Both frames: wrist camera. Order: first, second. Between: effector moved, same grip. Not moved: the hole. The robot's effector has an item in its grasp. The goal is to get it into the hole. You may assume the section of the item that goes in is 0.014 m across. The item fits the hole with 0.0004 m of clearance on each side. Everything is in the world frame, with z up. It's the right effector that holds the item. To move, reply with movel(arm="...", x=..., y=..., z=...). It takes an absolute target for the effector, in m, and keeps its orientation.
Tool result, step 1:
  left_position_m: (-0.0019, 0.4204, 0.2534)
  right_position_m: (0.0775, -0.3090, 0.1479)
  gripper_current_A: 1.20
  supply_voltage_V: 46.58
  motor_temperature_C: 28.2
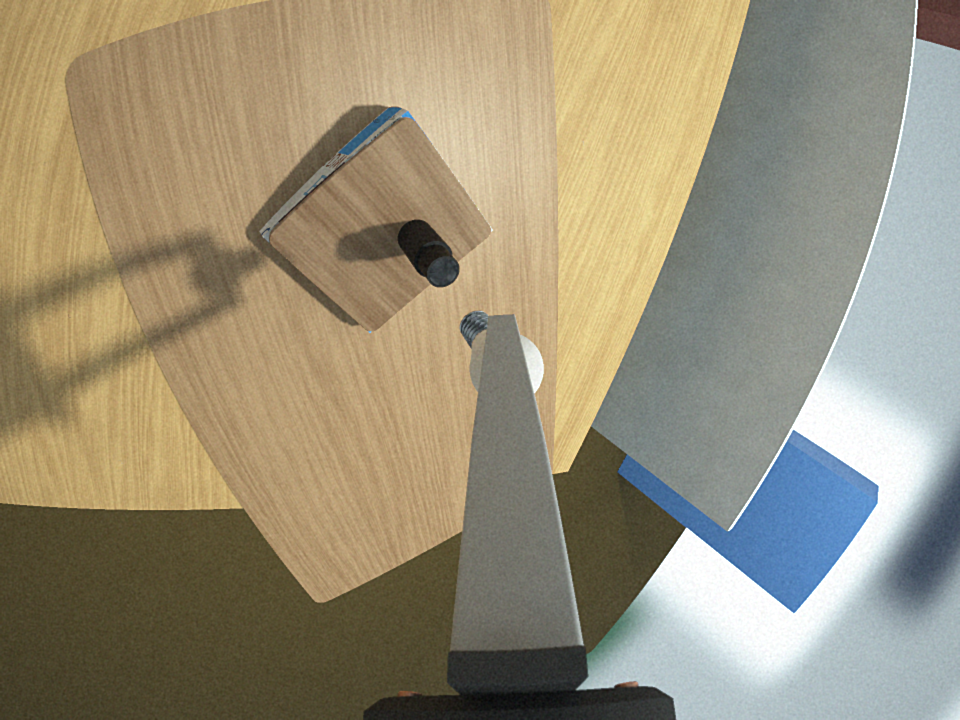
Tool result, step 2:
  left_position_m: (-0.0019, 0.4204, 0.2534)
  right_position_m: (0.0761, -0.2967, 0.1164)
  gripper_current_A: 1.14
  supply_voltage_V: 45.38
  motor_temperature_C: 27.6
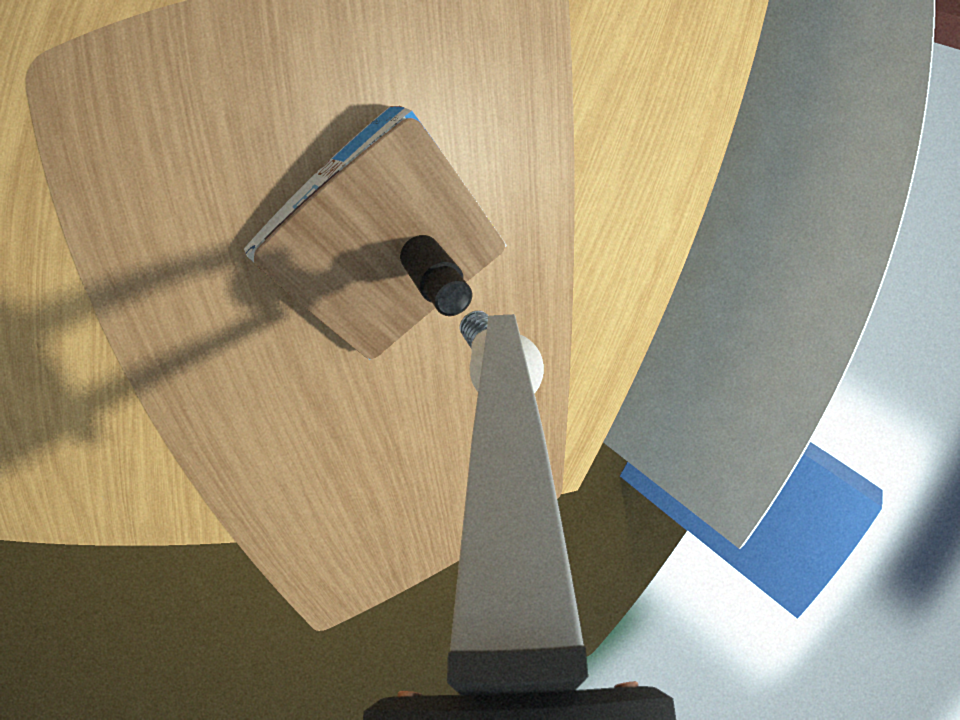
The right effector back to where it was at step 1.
movel(arm="right", x=0.0775, y=-0.3090, z=0.1479)
